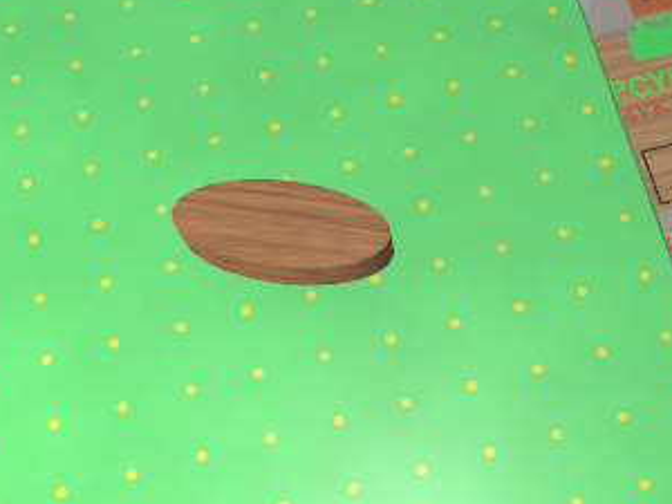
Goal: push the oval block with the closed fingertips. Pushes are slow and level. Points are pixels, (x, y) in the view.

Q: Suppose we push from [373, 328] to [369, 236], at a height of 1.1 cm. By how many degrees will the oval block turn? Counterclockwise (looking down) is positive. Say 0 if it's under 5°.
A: 21
